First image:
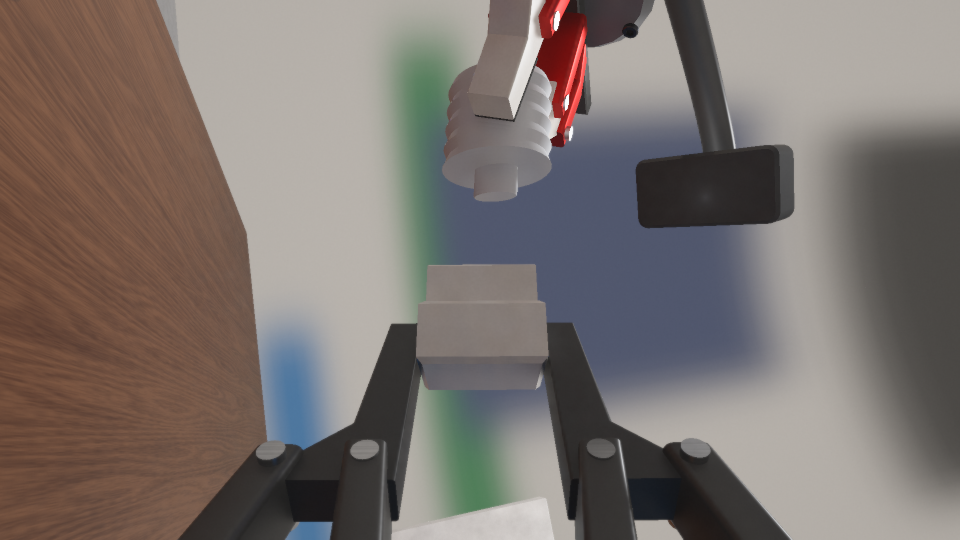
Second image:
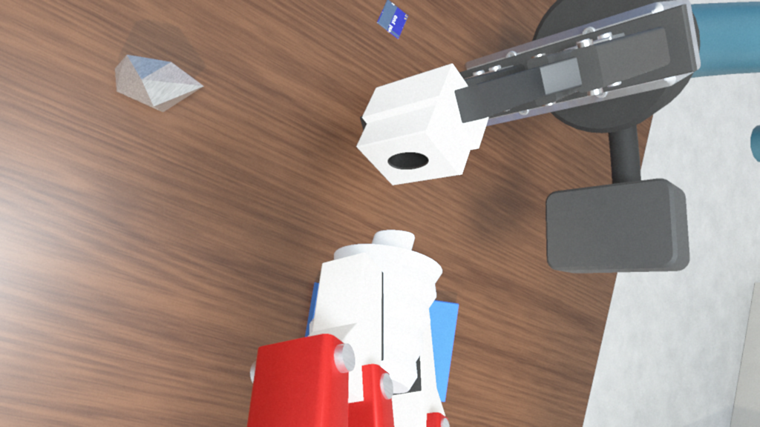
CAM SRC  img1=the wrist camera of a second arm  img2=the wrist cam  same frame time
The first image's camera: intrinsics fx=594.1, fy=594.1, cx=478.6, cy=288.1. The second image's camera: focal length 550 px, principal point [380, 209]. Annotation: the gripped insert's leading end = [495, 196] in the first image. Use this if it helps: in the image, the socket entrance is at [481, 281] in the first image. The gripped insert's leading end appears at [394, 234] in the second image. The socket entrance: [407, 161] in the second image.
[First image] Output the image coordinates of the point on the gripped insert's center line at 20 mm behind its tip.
[497, 133]
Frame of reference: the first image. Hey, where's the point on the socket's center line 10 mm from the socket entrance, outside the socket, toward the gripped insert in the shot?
[481, 245]
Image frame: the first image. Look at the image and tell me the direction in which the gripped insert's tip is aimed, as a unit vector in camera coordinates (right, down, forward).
[-0.04, 0.92, -0.40]
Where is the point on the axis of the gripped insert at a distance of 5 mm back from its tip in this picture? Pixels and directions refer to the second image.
[389, 252]
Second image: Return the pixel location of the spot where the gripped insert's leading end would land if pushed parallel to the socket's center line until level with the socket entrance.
[421, 163]
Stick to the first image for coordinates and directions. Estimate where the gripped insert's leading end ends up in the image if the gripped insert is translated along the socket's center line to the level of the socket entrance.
[496, 277]
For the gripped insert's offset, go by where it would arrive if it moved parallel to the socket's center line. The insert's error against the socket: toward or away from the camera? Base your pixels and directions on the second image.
Toward
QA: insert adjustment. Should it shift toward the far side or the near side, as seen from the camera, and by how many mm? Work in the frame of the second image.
Far side, 1.3 mm
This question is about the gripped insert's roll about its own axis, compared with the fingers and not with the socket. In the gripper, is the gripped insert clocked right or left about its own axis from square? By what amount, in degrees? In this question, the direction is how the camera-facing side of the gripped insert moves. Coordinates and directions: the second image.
0°
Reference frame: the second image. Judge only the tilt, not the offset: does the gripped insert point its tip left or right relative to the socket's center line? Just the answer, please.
left
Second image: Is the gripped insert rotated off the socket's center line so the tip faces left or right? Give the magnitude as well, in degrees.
left, 4°
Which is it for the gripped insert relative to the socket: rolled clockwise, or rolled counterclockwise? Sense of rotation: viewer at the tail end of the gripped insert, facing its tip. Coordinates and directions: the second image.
clockwise
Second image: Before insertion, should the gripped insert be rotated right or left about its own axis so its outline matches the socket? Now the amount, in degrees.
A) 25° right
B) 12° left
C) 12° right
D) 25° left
B
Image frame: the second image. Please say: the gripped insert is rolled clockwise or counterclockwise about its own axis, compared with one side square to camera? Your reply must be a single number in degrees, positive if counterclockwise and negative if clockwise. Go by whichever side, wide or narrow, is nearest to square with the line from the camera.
32
